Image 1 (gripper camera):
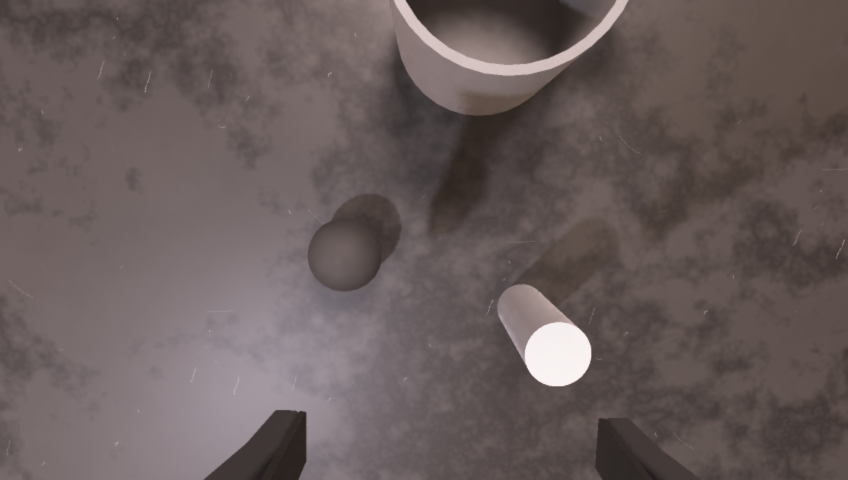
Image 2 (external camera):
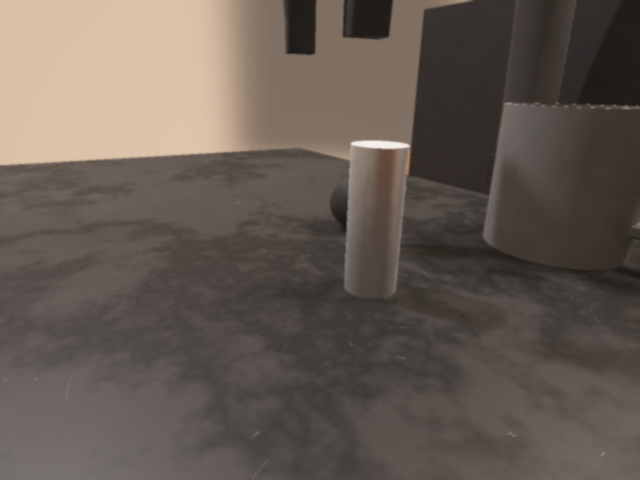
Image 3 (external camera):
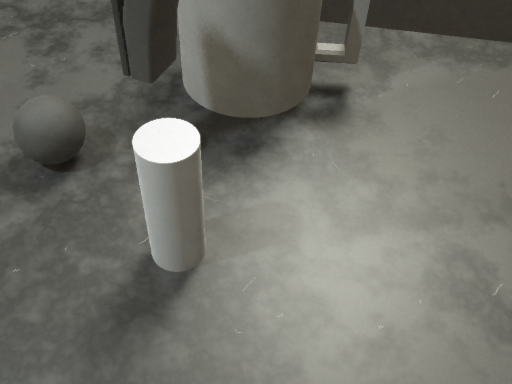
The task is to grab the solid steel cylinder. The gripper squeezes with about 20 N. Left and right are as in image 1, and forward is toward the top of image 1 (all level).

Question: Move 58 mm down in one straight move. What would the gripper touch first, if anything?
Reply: The solid steel cylinder

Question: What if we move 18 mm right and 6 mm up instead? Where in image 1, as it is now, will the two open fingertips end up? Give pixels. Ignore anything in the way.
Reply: (362, 446) and (664, 453)

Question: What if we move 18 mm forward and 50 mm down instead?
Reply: (336, 331) and (554, 336)

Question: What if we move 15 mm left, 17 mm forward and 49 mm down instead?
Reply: (299, 334) and (518, 339)

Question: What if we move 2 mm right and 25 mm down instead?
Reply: (329, 399) and (576, 404)

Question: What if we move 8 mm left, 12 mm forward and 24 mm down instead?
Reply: (300, 370) and (551, 376)

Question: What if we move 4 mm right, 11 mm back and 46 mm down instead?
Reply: (344, 401) and (563, 406)
